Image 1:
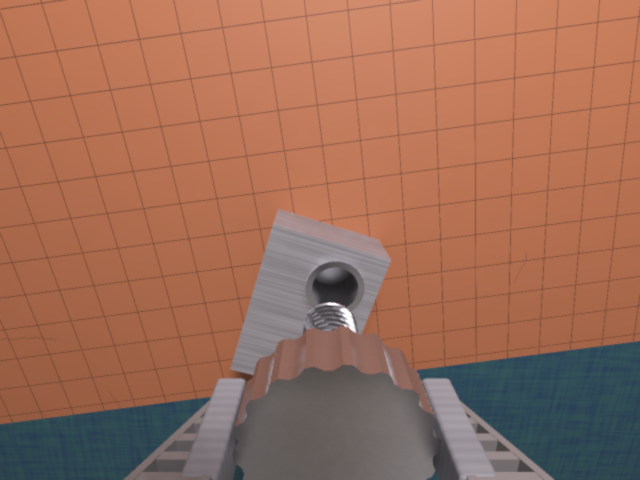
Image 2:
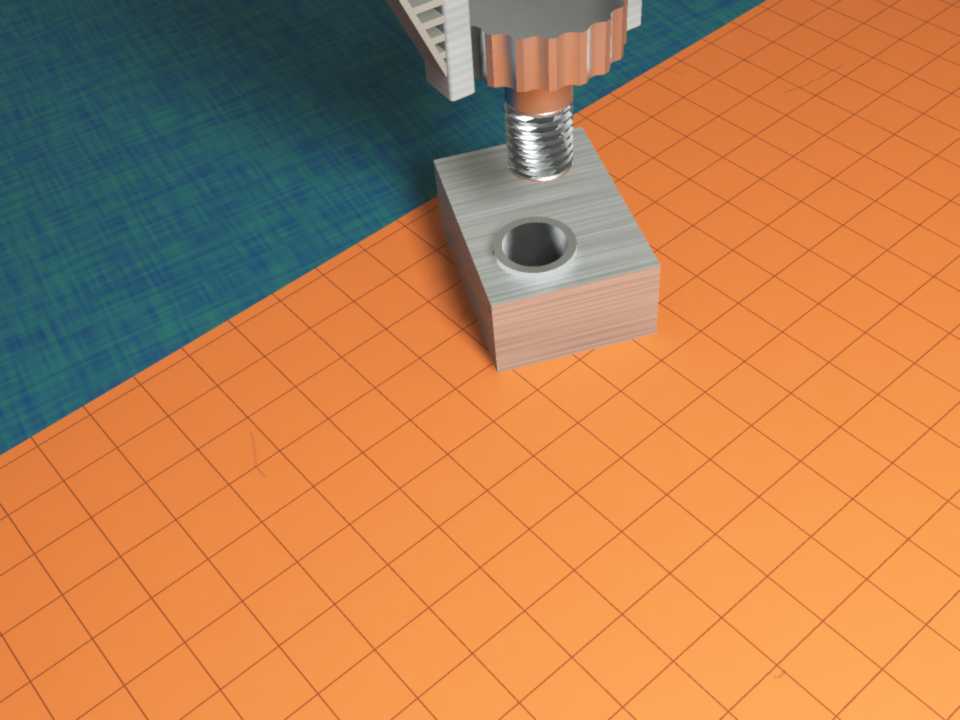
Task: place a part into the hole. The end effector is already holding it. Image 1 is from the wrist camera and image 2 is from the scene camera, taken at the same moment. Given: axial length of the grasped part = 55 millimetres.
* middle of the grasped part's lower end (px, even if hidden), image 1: [330, 324]
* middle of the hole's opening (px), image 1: [335, 289]
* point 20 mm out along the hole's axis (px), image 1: [338, 310]
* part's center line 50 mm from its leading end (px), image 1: [335, 433]
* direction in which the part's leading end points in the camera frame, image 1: [0.00, -0.31, 0.95]
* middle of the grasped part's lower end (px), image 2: [540, 164]
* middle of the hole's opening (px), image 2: [534, 244]
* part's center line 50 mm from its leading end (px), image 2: [536, 10]
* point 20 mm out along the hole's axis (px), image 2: [532, 194]
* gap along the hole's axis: 29 mm
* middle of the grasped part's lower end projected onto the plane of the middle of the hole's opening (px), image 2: [543, 237]
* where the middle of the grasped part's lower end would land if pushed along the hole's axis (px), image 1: [326, 291]
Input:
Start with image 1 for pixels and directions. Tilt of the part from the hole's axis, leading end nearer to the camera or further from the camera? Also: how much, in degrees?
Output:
nearer, 1 deg
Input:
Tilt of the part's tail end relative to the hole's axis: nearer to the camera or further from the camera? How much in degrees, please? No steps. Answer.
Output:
further, 1 deg
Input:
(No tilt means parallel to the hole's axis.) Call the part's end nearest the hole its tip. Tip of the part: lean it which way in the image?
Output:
Left
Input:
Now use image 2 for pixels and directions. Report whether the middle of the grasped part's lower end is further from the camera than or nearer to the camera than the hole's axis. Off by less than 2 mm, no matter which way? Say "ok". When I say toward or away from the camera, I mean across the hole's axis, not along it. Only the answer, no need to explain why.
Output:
further
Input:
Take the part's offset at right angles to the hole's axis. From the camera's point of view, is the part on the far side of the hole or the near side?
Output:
The far side
